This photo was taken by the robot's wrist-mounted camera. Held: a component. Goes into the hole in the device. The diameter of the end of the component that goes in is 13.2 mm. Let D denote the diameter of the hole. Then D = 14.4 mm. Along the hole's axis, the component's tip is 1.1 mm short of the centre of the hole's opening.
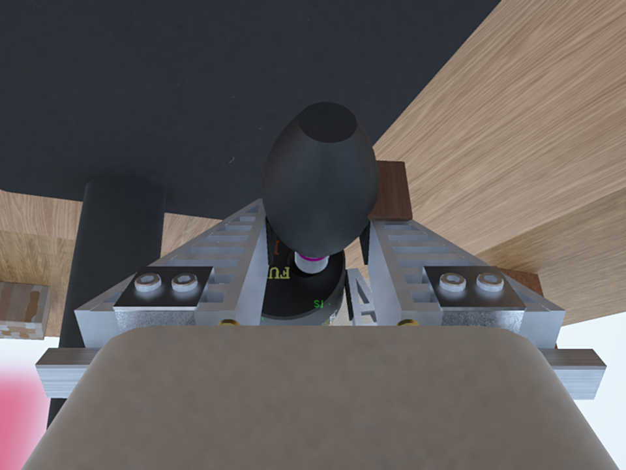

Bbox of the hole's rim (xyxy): [287, 244, 323, 277]
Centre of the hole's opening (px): [305, 260]
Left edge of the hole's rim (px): [287, 263]
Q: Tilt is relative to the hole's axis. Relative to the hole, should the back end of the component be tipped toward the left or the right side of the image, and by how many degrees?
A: Toward the left side, 7 degrees
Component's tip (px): [311, 259]
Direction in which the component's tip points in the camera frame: [-0.06, 0.54, 0.84]
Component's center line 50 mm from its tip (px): [321, 176]
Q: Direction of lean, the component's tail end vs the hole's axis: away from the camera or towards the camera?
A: Away
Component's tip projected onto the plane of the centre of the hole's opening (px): [311, 260]
